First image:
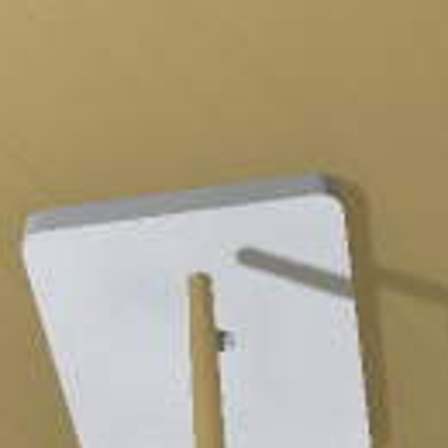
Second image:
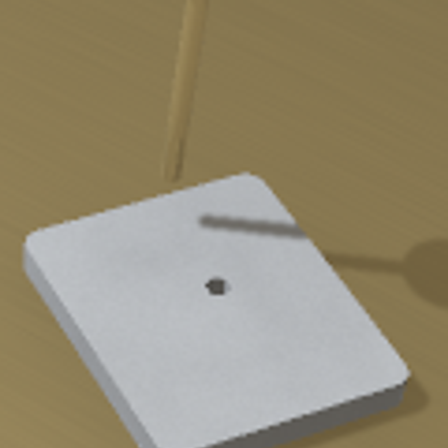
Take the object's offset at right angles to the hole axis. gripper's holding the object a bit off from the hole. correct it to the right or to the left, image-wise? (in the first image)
to the right
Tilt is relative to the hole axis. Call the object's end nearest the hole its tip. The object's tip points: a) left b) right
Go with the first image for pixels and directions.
a
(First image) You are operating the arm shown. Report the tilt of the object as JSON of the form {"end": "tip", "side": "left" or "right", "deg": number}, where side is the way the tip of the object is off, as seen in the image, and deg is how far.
{"end": "tip", "side": "left", "deg": 2}
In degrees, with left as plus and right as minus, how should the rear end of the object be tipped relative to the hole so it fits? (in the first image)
+2°
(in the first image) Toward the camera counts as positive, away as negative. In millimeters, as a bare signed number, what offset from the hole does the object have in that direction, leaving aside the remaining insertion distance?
17.9
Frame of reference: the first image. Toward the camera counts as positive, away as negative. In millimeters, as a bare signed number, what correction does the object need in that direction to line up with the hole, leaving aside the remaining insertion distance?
-17.9
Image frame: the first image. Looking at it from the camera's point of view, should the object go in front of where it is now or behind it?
behind
